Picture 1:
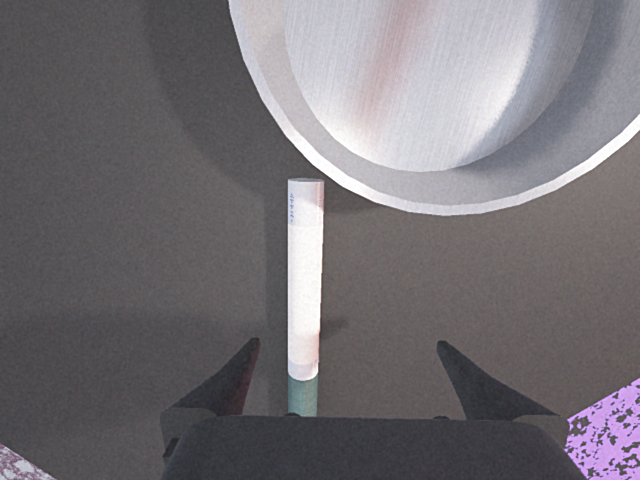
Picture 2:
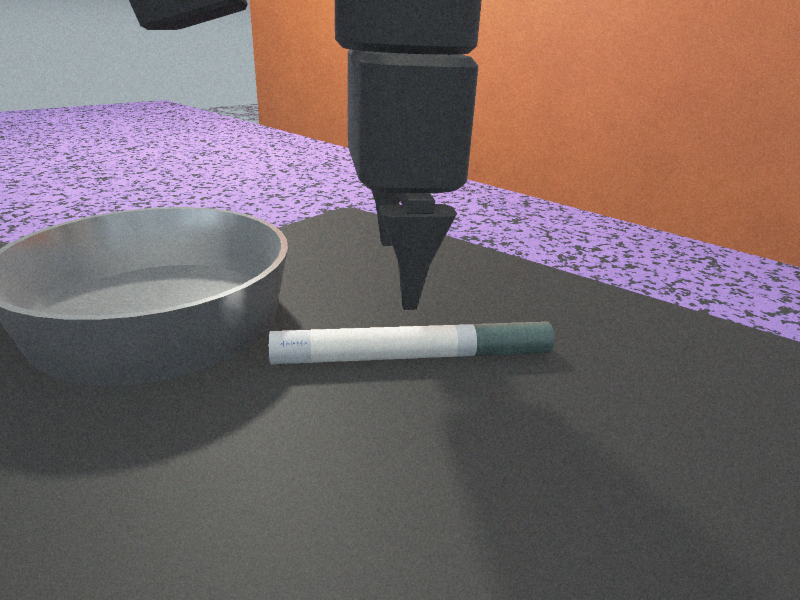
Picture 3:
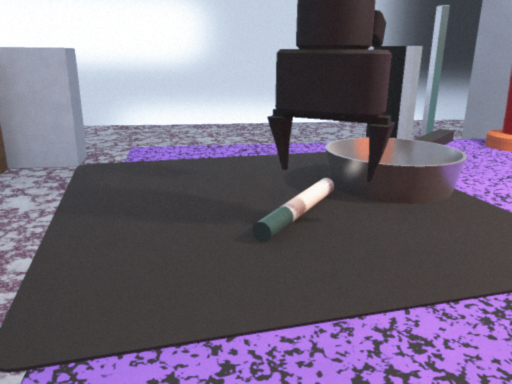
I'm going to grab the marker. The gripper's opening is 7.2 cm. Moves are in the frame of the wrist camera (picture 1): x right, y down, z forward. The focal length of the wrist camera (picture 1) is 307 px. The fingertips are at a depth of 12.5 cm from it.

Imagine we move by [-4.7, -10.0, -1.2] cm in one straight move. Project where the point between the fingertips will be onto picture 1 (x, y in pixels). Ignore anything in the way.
[224, 84]

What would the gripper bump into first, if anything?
The pan
